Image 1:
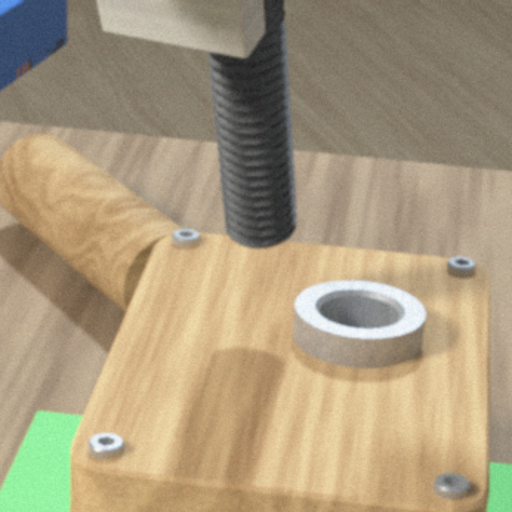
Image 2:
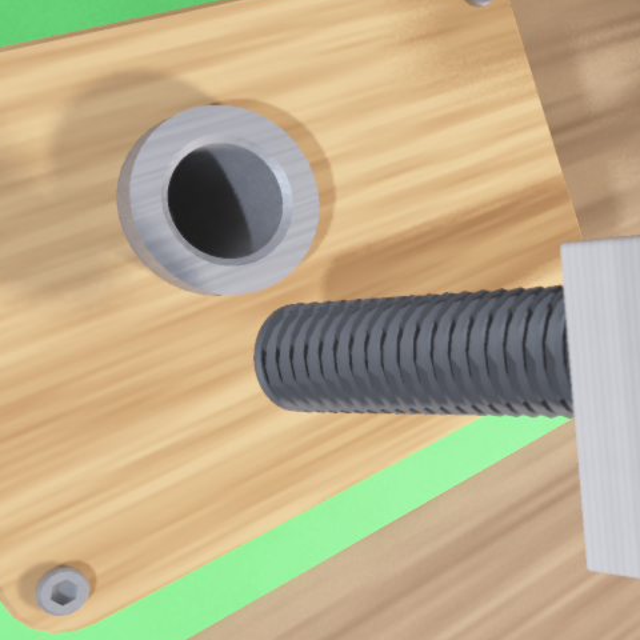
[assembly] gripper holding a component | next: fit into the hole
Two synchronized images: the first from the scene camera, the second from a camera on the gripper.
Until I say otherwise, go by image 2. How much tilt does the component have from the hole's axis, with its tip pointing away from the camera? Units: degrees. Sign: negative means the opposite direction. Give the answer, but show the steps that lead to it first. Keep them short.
If it were straight, the component would be seen about 22° from end-on
It's seen about 41° from end-on
Its tail end leans 41 - 22 = 19° farther from the camera, so its tip points closer to the camera
=> -19
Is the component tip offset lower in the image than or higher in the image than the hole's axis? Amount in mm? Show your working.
Tip at (295, 357), hole at (229, 200)
Gap along the axis ≈ 11.1 mm
Pushed straight in, it lands at (258, 354)
Its miss has a component of 156.0 px down in the image
Scale that way ≈ 8.78 px/mm
Offset = 156.0 / 8.78 = 17.8 mm
=> 17.8 mm lower
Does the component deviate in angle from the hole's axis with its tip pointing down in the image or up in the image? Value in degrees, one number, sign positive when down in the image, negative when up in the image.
0
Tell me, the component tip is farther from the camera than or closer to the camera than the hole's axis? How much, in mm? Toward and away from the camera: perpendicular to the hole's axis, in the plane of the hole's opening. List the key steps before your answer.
Image 2: tip at (295, 357), hole at (229, 200)
Image 1: tip at (261, 226), hole at (360, 308)
Let g be the gap along the axis, d the offset away from image 2's camera, and s the offset downward in image 2
s ≈ 17.8 mm
In image 2 it looks 1.4 mm out along the axis: 0.34 g + 0.92 d - 0.2 s = 1.4
In image 1 it looks 11.7 mm out along the axis: 0.9 g - 0.41 d + 0.13 s = 11.7
Solving: g = 11.0 mm, d = 1.3 mm
=> 1.3 mm farther
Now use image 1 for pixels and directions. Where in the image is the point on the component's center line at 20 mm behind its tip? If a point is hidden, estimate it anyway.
(253, 129)
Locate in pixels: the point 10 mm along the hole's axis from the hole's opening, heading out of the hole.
(366, 252)
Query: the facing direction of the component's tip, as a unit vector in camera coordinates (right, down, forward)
[0.09, 0.67, 0.74]
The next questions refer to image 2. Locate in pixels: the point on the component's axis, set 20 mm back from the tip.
(436, 354)
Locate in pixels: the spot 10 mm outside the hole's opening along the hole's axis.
(261, 192)
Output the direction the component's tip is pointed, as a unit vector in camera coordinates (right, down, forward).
[-0.84, 0.02, 0.55]
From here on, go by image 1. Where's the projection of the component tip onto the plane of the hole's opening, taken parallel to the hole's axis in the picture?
(257, 288)
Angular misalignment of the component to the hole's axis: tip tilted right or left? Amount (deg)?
6° right
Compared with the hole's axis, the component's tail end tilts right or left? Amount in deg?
6° left
